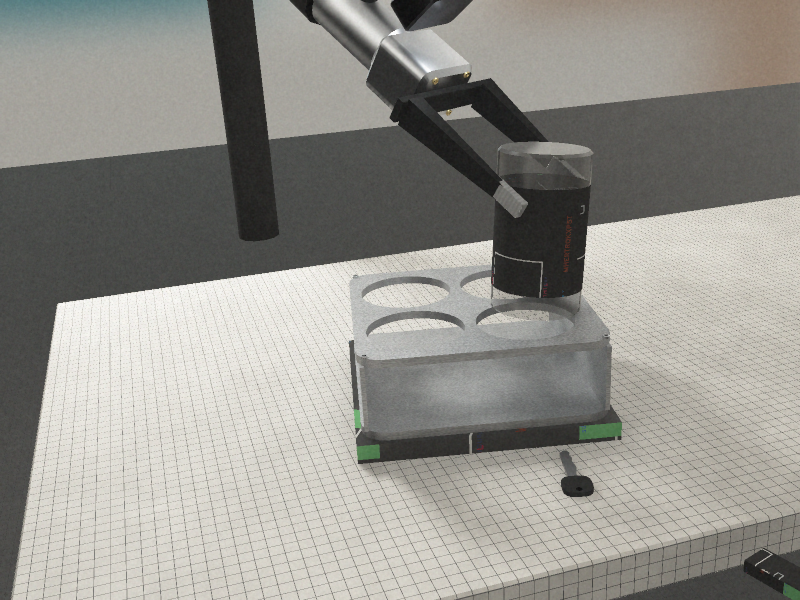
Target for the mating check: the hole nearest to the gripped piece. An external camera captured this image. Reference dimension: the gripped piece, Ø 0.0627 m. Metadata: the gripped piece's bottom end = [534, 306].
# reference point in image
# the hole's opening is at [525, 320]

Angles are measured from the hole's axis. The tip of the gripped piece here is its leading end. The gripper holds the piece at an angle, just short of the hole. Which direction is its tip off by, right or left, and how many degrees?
Left, 4 degrees

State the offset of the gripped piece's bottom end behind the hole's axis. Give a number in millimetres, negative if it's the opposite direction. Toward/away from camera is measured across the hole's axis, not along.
17.3

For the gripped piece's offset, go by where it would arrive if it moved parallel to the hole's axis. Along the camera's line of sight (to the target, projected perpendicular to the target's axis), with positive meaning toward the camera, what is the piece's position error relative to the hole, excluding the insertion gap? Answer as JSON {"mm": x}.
{"mm": -17.3}

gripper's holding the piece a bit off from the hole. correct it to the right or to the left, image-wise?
to the left

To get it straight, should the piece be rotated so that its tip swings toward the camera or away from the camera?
Away from the camera

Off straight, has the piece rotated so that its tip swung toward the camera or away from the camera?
Toward the camera
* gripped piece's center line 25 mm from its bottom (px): [537, 272]
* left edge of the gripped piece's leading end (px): [492, 304]
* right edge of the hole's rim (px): [575, 320]
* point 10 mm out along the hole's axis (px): [525, 306]
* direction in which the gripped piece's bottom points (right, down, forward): [-0.02, 0.95, 0.31]
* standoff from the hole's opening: 2.8 mm
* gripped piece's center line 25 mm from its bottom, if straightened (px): [534, 273]
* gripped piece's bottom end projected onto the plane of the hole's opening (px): [534, 310]
